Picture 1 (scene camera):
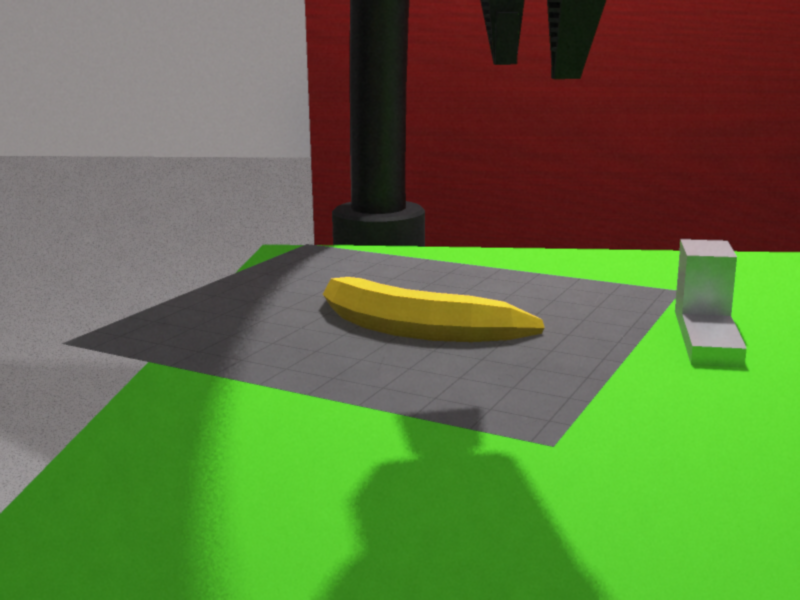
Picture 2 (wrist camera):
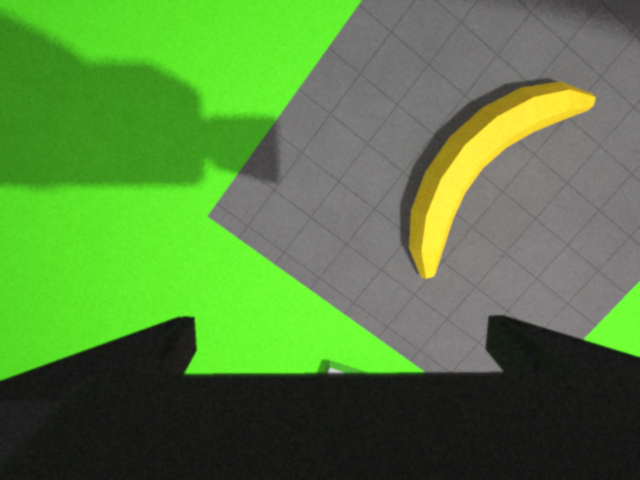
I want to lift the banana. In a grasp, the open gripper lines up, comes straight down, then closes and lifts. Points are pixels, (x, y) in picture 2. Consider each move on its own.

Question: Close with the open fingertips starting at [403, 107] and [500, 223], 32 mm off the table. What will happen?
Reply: The fingers miss it, and close on air.

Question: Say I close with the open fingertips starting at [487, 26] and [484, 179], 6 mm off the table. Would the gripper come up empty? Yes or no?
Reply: No

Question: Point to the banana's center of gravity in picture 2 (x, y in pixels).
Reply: [476, 162]

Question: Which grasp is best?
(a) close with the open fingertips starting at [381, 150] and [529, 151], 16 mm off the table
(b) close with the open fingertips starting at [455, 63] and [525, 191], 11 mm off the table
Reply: (b)
